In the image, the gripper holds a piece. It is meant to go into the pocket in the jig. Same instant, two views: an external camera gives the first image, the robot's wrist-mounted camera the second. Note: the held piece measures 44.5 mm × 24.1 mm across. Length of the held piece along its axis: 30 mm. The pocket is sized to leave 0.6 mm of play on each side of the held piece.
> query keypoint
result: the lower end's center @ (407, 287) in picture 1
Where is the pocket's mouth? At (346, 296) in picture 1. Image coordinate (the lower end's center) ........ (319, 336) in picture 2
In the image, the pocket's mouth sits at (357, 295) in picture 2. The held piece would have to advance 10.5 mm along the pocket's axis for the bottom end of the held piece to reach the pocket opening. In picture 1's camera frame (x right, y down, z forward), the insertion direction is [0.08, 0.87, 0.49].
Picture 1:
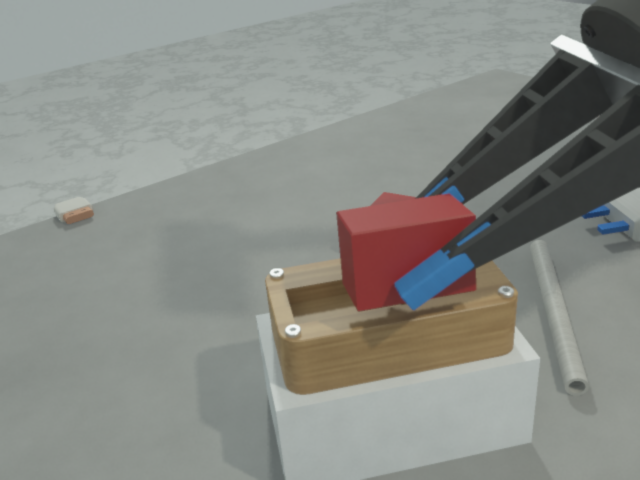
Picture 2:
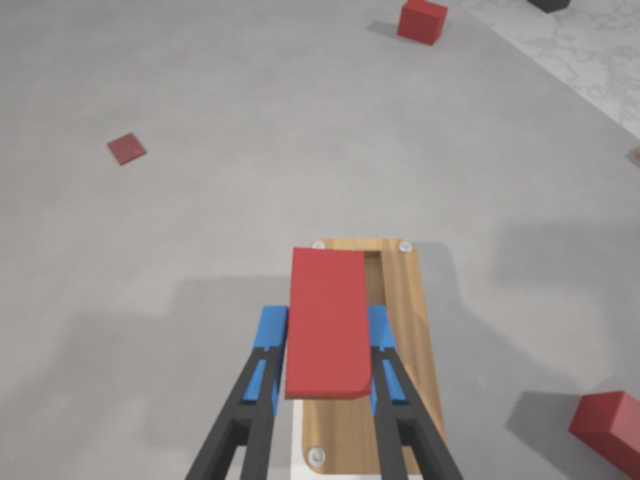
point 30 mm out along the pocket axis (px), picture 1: (341, 230)
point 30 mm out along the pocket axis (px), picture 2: (364, 266)
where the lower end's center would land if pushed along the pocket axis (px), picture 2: (319, 342)

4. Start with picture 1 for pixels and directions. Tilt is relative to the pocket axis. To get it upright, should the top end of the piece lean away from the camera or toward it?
toward
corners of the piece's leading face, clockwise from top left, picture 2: (292, 282), (346, 285), (350, 398), (286, 397)
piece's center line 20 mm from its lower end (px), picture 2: (325, 322)
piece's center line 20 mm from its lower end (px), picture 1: (404, 238)

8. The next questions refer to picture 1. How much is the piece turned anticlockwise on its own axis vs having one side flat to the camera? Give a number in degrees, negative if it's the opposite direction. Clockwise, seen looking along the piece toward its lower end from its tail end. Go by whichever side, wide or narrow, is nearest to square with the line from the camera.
16.4

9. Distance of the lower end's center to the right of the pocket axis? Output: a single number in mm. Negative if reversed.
24

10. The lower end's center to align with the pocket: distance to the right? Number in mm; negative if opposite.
-24
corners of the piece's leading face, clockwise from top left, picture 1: (344, 284), (451, 266), (473, 291), (358, 311)
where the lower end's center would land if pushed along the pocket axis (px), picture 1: (407, 310)

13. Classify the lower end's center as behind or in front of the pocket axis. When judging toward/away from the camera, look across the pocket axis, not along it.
in front

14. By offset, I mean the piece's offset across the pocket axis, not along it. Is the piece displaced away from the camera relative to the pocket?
No
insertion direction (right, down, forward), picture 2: [0.00, 0.49, 0.87]
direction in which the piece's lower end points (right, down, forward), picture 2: [-0.12, 0.48, 0.87]

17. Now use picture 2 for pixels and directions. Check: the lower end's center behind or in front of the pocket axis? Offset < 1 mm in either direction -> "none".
in front

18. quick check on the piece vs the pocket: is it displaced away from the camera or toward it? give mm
toward the camera, 23 mm
